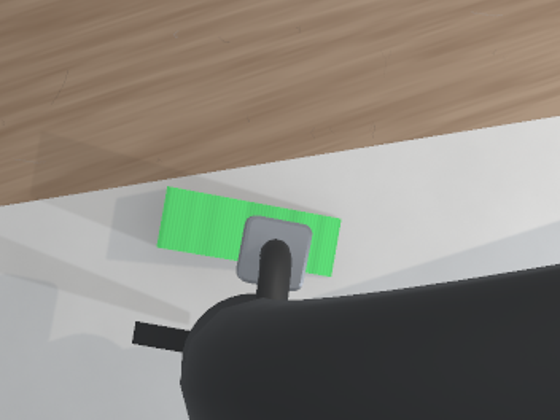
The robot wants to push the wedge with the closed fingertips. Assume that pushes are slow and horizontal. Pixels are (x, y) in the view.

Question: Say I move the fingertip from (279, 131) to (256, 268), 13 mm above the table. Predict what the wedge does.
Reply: It slides, and turns clockwise by about 40° (seen from above).
